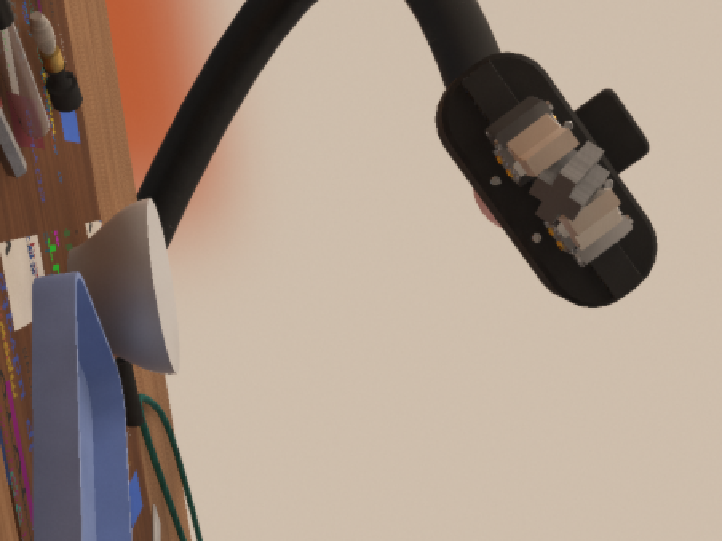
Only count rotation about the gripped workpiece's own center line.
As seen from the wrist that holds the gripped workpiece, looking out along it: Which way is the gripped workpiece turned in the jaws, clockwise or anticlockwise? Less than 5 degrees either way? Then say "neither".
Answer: clockwise

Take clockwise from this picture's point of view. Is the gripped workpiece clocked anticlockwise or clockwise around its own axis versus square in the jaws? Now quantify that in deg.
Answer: 24 degrees anticlockwise

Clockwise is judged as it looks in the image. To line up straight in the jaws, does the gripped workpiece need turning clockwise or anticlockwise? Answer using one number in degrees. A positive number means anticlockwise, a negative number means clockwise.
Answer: -24
